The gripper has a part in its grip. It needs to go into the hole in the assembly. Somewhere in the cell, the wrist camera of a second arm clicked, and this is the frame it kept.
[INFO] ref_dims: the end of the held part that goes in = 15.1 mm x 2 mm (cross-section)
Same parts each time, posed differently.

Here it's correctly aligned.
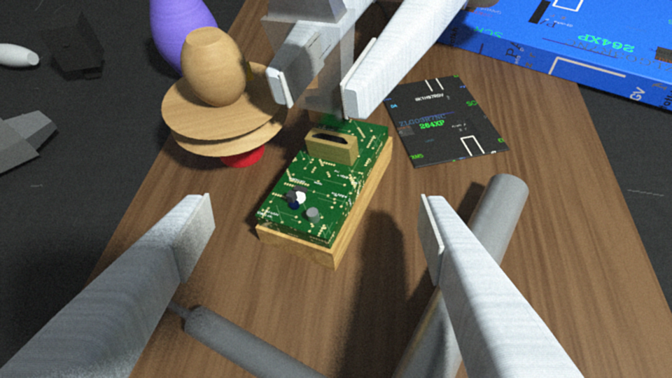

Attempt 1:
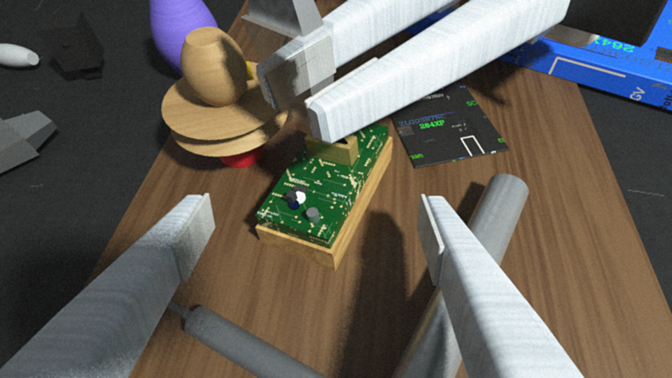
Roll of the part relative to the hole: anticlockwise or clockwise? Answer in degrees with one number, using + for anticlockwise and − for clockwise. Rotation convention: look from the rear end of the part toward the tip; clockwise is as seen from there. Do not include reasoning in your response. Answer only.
-18

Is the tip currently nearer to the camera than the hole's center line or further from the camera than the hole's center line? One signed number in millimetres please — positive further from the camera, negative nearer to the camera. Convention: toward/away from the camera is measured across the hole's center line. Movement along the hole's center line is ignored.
-8.7
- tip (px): [310, 133]
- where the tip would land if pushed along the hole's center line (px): [316, 155]

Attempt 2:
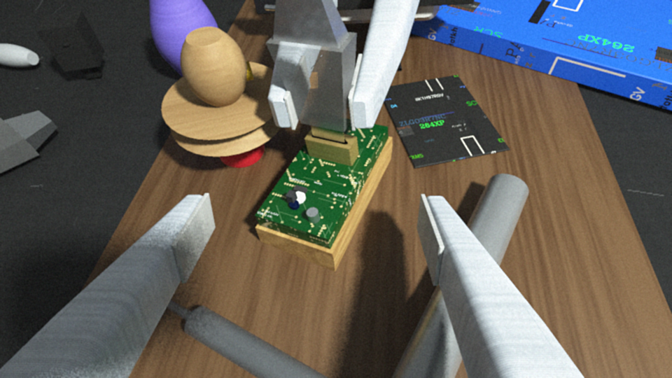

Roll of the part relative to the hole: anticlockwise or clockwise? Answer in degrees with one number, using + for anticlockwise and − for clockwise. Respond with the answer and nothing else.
0

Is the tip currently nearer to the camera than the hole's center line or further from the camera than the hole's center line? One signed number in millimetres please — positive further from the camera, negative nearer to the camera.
0.1
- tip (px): [329, 137]
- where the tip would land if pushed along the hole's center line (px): [329, 137]

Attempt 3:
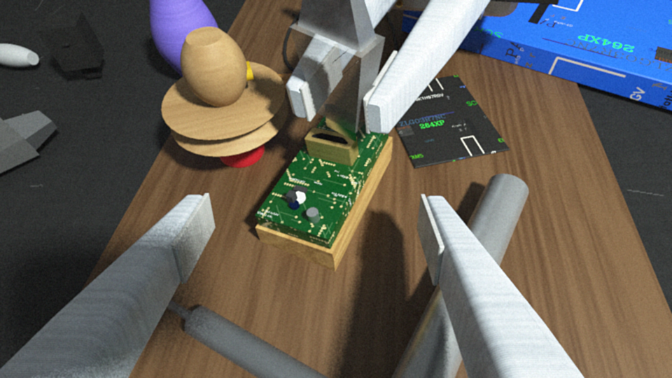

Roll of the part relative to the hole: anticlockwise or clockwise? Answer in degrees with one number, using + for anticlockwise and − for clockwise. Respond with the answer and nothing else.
-14

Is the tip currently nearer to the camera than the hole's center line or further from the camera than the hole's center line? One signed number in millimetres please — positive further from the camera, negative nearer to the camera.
-3.6
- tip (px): [342, 132]
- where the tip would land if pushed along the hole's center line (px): [344, 141]

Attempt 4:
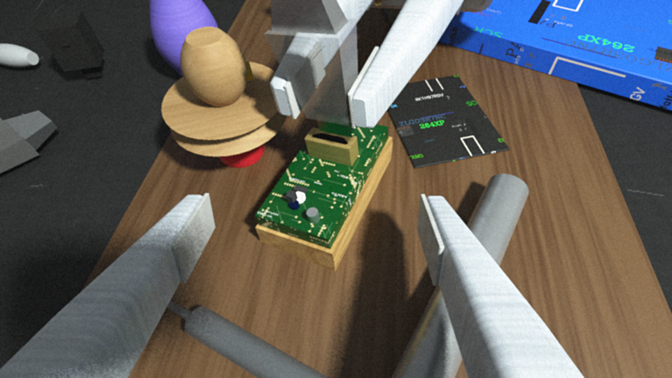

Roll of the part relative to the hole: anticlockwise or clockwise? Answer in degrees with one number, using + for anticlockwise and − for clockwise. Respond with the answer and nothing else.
-4

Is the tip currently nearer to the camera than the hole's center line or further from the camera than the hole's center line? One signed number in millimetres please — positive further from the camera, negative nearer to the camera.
-3.5
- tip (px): [337, 132]
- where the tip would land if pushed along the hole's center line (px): [338, 142]

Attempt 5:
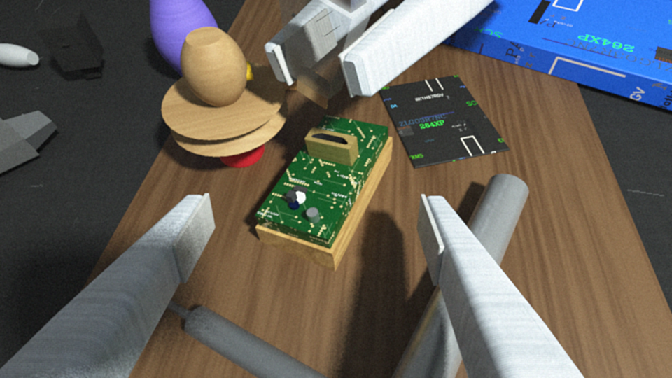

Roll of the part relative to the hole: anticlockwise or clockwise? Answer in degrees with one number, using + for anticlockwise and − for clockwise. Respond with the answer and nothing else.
-12

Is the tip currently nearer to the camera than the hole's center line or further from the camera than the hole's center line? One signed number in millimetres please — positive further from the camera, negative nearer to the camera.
5.0
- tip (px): [312, 98]
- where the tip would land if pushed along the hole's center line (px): [320, 132]

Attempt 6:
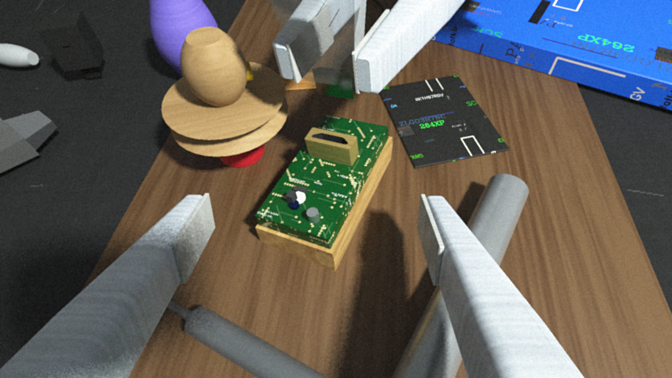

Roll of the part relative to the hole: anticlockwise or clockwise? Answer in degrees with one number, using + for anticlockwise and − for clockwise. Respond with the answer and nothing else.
3

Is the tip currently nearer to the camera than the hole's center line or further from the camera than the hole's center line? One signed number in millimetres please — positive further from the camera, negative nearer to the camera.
1.9
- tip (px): [336, 95]
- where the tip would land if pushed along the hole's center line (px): [342, 132]

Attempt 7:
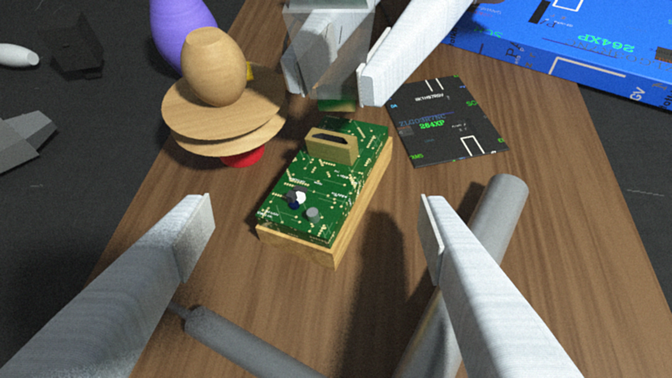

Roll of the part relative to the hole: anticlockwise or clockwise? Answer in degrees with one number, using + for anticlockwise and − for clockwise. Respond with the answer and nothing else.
19

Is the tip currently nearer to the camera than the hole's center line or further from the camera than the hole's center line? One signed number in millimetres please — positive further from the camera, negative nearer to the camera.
4.2
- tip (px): [337, 109]
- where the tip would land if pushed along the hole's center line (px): [340, 129]
